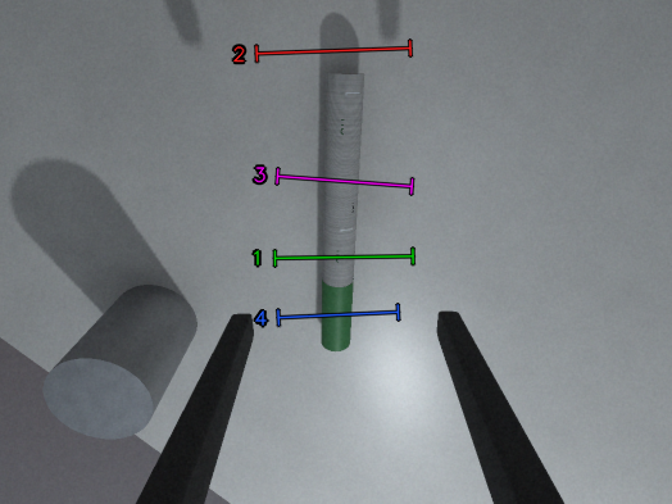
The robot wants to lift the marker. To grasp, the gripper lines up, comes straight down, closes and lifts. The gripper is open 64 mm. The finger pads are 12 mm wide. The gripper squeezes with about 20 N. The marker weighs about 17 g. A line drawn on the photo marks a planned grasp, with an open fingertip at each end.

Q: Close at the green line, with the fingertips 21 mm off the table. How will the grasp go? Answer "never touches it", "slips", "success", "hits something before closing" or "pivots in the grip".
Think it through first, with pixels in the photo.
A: Open fingertips: (274, 258) and (412, 256)
Way in: clear.
Between the pads: nothing. They close 4 mm short of it.
Answer: never touches it
